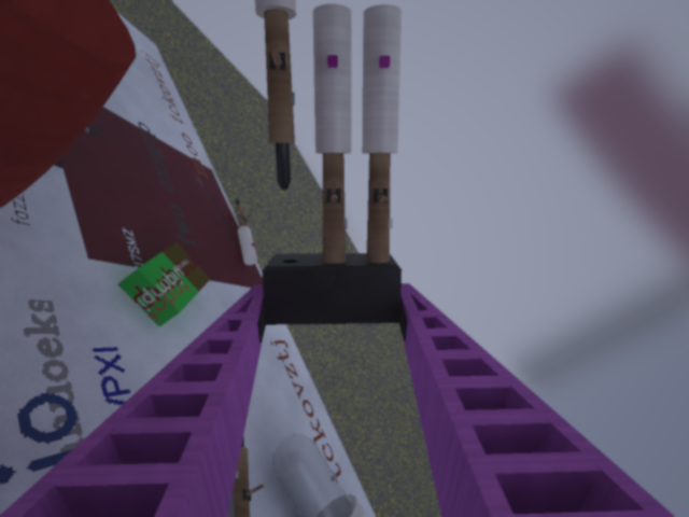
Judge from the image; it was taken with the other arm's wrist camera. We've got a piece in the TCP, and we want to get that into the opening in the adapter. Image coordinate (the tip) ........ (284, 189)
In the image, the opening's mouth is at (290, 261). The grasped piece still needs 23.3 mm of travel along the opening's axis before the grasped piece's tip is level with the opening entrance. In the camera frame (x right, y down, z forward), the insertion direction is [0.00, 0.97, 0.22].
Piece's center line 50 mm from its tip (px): (275, 5)
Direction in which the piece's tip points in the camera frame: [0.01, 0.97, 0.25]
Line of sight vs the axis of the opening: 77°
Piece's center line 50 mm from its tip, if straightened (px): (277, 7)
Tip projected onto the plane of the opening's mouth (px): (287, 263)

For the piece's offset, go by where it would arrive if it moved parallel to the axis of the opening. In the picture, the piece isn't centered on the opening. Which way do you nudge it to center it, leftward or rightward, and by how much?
Rightward, 1.0 mm

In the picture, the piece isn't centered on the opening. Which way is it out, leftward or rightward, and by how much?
Leftward, 1.0 mm
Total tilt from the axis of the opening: 2°
